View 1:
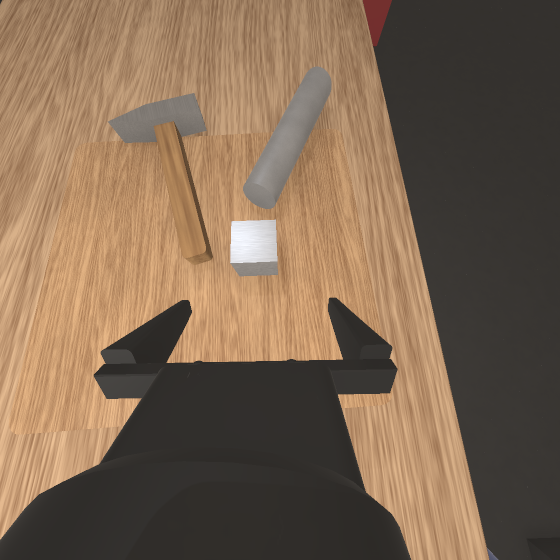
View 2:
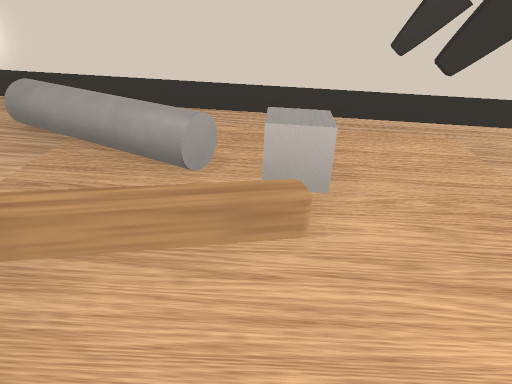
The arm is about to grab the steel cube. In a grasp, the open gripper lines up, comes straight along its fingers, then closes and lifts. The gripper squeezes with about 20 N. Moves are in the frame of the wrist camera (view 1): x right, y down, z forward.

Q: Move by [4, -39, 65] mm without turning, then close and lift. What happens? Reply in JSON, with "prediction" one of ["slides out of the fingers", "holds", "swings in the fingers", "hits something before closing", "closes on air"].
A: {"prediction": "holds"}

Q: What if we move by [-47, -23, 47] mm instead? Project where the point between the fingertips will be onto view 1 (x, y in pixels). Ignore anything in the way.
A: [211, 271]

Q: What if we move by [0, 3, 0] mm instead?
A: [259, 309]
